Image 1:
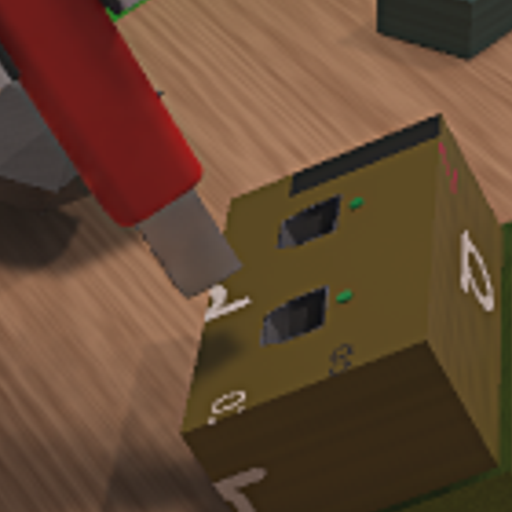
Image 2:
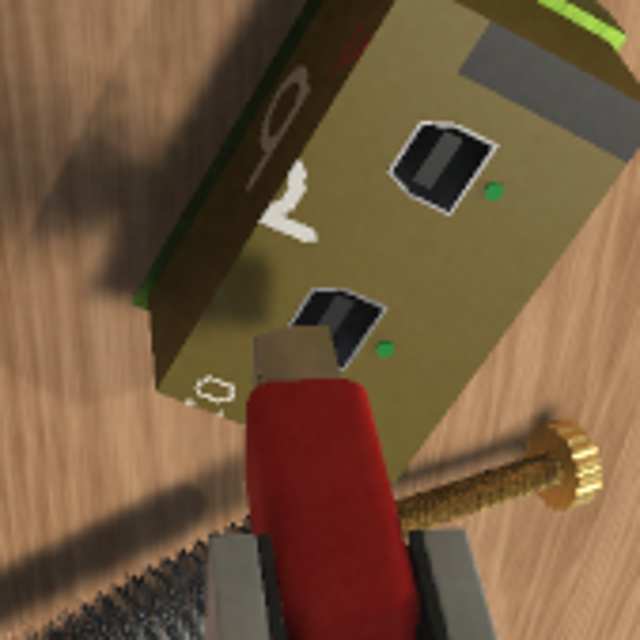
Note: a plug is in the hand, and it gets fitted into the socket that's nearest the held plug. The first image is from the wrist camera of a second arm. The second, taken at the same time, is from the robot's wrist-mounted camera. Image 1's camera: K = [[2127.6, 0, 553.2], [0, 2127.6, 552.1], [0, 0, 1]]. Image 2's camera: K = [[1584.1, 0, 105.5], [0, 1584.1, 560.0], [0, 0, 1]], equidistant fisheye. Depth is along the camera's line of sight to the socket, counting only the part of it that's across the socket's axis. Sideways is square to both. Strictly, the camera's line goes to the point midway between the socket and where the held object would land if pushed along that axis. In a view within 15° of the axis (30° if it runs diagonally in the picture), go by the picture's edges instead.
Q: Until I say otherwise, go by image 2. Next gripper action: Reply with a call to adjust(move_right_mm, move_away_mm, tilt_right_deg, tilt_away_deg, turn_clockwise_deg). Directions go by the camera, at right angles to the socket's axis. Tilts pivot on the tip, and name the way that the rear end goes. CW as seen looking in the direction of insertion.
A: adjust(5.0, 3.7, 0, 0, 27)
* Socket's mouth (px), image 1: x=294, y=318
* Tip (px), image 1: x=206, y=275
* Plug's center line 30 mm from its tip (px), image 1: x=66, y=53
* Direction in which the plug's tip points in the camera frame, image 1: [0.40, 0.71, 0.58]
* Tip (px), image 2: x=289, y=358
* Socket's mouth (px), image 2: x=331, y=325
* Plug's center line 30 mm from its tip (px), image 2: x=329, y=558
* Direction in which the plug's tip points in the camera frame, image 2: [-0.02, -0.67, 0.75]
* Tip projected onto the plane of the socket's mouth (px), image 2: x=278, y=307
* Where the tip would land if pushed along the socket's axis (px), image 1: x=247, y=339
